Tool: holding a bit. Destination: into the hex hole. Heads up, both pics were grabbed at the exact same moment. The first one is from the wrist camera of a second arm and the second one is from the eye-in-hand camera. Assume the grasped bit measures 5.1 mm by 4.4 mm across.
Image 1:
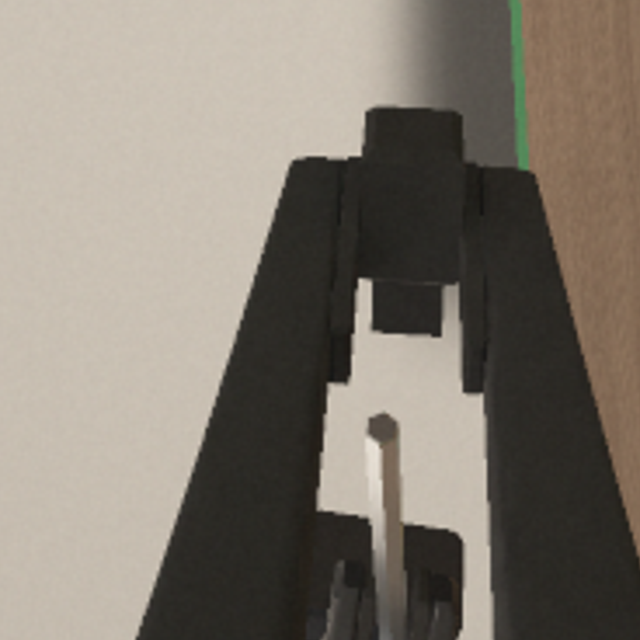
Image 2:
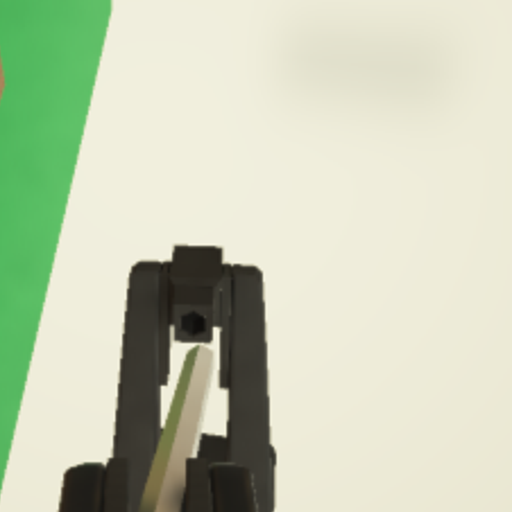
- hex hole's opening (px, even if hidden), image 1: [406, 309]
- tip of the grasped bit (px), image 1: [381, 427]
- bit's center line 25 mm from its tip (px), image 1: [386, 518]
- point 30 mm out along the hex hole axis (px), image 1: [399, 507]
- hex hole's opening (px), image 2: [192, 324]
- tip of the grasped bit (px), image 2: [200, 358]
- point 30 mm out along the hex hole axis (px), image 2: [183, 420]
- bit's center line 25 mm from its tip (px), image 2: [186, 415]
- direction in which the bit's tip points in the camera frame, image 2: [0.13, -0.07, 0.99]
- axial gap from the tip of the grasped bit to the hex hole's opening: 29 mm
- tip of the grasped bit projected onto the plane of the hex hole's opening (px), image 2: [207, 271]
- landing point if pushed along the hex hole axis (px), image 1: [387, 246]

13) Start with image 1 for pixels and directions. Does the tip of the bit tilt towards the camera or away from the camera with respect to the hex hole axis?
towards

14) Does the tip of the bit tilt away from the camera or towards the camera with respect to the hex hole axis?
towards

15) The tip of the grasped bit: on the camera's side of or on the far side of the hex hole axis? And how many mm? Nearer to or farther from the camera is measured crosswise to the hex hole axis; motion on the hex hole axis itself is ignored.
12 mm to the far side

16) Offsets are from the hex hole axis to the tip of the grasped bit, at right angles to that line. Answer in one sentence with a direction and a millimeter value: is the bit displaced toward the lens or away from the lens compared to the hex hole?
It is displaced 12 mm away from the lens.

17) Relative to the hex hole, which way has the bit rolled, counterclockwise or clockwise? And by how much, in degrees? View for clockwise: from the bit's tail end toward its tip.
4.5° counterclockwise
